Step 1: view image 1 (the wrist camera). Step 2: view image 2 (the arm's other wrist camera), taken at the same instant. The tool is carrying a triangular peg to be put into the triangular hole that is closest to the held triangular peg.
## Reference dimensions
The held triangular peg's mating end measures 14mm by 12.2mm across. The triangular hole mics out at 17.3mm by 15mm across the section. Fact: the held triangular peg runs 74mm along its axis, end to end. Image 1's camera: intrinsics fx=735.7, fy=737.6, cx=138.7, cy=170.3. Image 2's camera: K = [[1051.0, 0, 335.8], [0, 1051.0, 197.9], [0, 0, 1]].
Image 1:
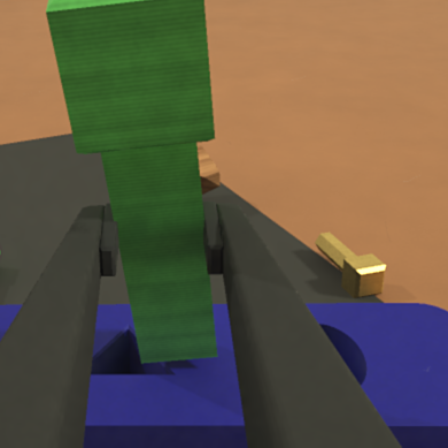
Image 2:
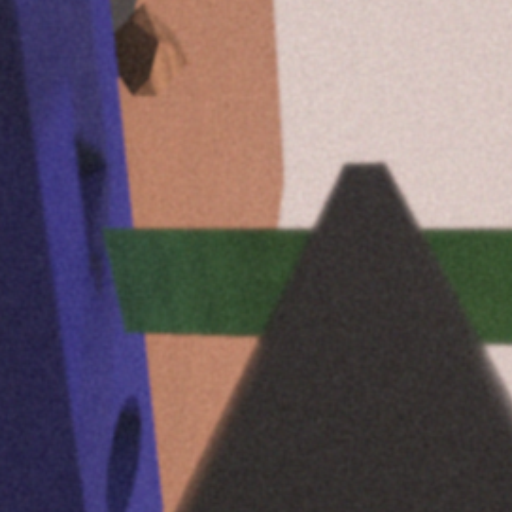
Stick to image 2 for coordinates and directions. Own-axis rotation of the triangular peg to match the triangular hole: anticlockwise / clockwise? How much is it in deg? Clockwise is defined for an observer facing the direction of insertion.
1° clockwise
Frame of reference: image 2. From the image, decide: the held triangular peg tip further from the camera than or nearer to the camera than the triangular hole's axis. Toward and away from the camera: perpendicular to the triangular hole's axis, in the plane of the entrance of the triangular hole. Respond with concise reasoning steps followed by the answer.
Image 2: tip at x=129, y=266, triangular hole at x=93, y=190
Image 1: tip at x=178, y=342, triangular hole at x=125, y=356
Let g be the gap along the axis, d the offset away from image 2's camera, and s the offset downward in image 2
s ≈ 9.4 mm
In image 2 it looks 4.1 mm out along the axis: 0.97 g + 0.25 d - 0.01 s = 4.1
In image 1 it looks 10.0 mm across the axis (right is positive): 0.45 d + 0.89 s = 10.0
Solving: g = 3.4 mm, d = 3.6 mm
Answer: further
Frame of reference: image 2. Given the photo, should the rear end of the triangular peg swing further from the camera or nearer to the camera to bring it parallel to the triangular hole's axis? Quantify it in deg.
16° further
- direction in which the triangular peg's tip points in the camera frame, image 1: [0.13, 0.79, 0.60]
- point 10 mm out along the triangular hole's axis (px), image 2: x=176, y=188
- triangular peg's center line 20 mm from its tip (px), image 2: x=281, y=268
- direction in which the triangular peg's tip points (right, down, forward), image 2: [-0.95, 0.01, 0.30]
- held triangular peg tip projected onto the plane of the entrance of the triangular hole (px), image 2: x=101, y=267
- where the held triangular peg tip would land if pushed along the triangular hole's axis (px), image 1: x=178, y=357
